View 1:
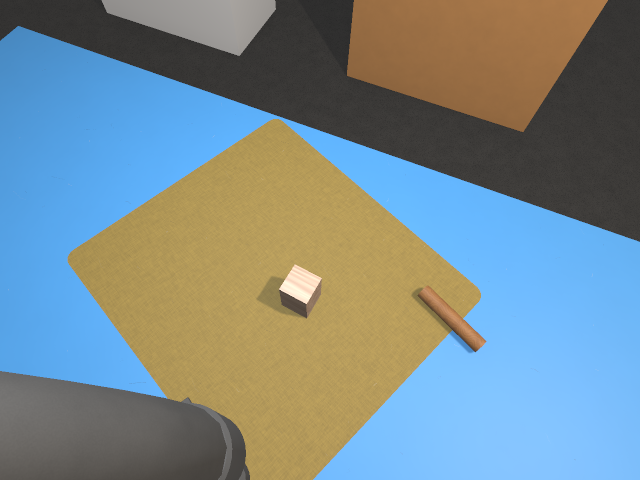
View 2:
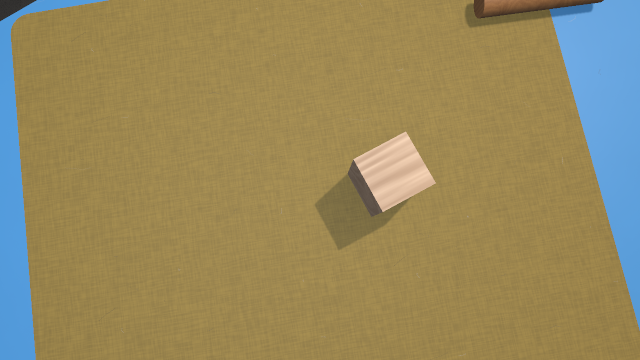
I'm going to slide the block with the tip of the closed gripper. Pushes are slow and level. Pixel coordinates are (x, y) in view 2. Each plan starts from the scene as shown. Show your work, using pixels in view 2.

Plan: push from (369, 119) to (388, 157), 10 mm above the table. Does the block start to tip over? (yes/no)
Center of mass: (387, 177)
The push is 10 mm up, and the edge of the base is 22 mm past the center of mass.
Tipping takes table friction over about 2.2, and most tables have less.
Answer: no

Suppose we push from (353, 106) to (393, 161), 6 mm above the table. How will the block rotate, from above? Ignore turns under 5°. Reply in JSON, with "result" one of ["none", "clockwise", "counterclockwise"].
Center of mass: (387, 177)
Looking along the push, its line passes 17 mm left of the center of mass.
Pushing on the left turns it clockwise.
Answer: {"result": "clockwise"}
